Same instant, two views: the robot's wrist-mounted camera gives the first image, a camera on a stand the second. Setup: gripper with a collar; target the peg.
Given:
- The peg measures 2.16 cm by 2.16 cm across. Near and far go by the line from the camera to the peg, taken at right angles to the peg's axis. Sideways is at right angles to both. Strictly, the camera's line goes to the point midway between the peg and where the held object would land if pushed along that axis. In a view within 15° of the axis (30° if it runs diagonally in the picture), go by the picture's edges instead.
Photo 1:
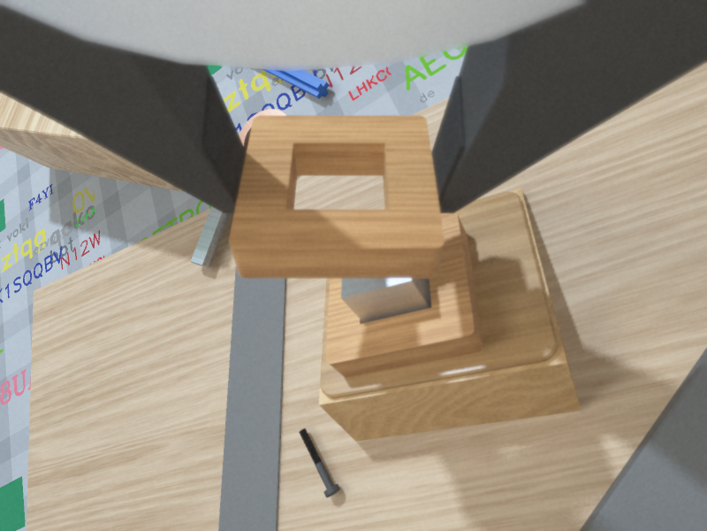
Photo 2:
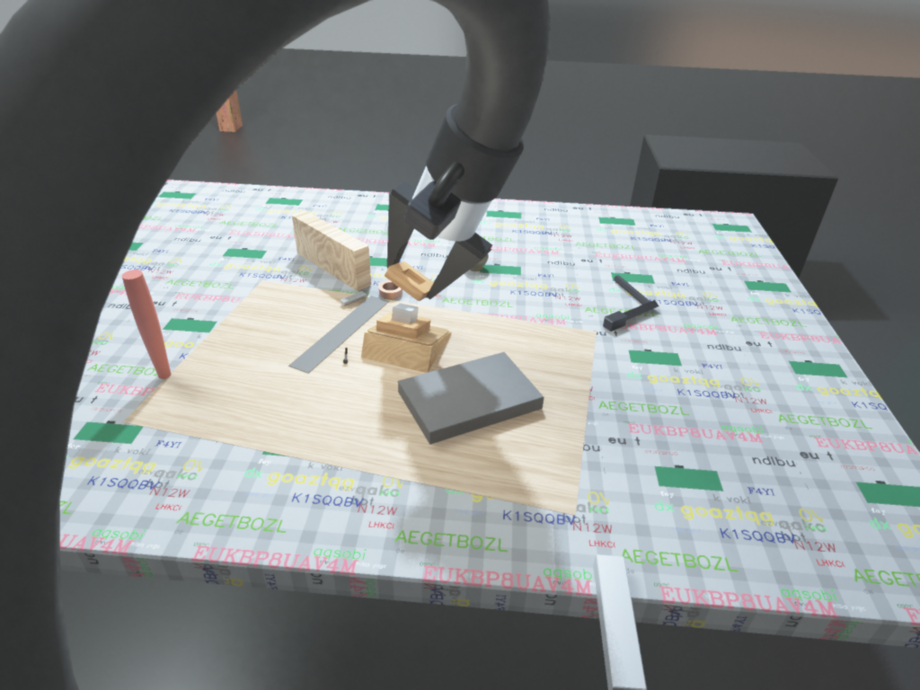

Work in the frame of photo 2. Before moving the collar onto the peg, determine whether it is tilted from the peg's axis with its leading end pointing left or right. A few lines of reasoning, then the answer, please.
Leading end at (408, 284)
10 mm back along its center line: (413, 277)
If it were straight, that would be at (409, 275)
The difference has a component of 3.9 px right
At about 0.95 px/mm, that's 3.9 / 0.95 = 4.1 mm
Its tail end leans asin(4.1 / 10) = 24° that way, so its leading end points left
So: Left

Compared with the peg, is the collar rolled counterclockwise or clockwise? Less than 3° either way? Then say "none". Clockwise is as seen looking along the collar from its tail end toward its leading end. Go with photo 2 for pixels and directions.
none

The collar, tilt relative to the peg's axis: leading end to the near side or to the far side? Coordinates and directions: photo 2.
Far side

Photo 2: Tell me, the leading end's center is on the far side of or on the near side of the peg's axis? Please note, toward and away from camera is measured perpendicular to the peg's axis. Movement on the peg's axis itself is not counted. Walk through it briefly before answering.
Photo 2: leading end at (408, 284), peg at (405, 306)
Photo 1: leading end at (339, 206), peg at (374, 259)
Let g be the gap along the axis, d the offset away from photo 2's camera, and s the offset to the right in photo 2
s ≈ 0.6 mm
In photo 2 it looks 23.5 mm out along the axis: 0.97 g + 0.26 d = 23.5
In photo 1 it looks 16.3 mm out along the axis: 0.69 g + 0.72 d - 0.09 s = 16.3
Solving: g = 24.4 mm, d = -0.7 mm
So: Near side
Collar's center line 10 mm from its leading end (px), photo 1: (338, 177)
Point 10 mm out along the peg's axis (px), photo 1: (360, 239)
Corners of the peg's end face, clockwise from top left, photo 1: (343, 240), (407, 221), (411, 280), (341, 298)
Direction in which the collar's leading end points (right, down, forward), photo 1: [0.00, 0.61, 0.79]
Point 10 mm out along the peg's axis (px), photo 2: (406, 297)
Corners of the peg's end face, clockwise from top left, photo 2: (392, 307), (400, 303), (418, 306), (411, 311)
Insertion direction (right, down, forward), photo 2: [-0.13, 0.94, 0.31]
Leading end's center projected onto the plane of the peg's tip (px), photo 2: (406, 307)
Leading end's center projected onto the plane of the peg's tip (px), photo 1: (377, 259)
